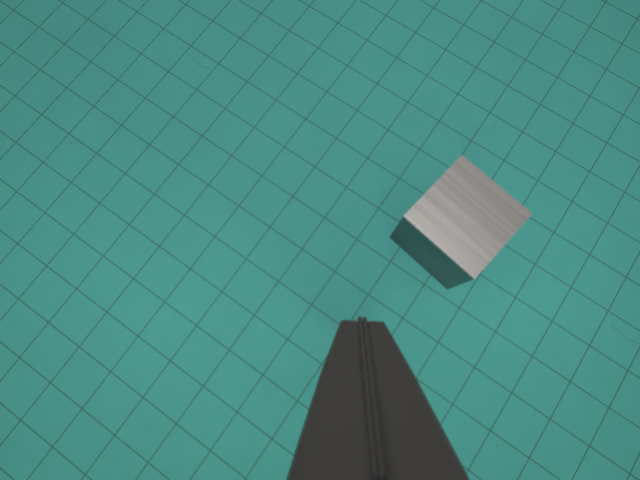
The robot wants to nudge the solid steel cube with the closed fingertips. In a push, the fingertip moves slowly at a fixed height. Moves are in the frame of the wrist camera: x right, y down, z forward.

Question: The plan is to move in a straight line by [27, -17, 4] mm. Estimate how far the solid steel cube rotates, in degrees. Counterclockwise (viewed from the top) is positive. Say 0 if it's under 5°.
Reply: 28
